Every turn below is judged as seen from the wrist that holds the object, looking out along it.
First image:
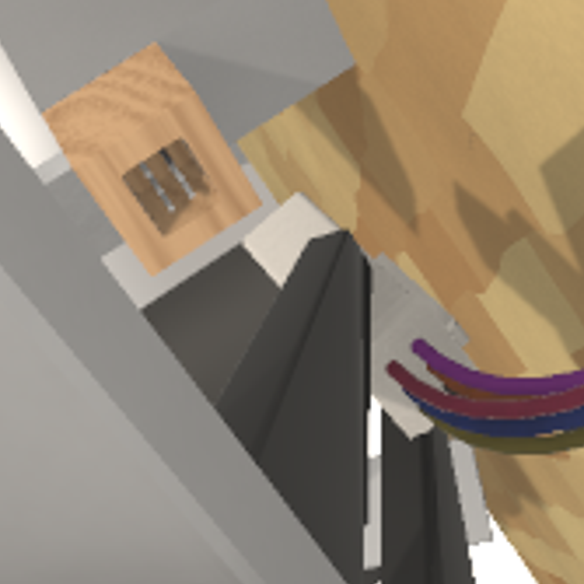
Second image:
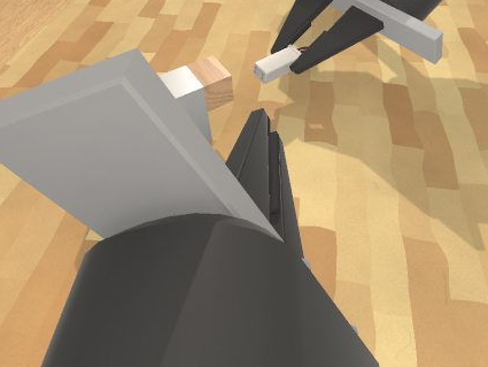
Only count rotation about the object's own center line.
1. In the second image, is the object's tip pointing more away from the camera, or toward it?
Toward
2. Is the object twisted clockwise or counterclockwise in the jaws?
Counterclockwise
